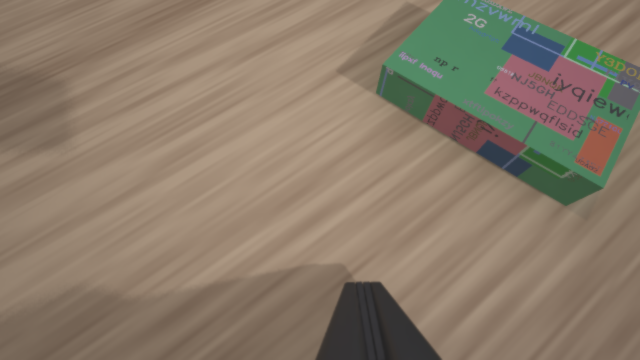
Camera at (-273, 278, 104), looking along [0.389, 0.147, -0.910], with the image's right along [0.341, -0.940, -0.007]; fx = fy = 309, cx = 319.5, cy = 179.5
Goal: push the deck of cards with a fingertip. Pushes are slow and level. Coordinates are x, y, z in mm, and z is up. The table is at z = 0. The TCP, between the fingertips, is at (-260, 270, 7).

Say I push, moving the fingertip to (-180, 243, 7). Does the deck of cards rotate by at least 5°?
No

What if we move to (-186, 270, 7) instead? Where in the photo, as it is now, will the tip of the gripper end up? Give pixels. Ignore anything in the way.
(416, 99)
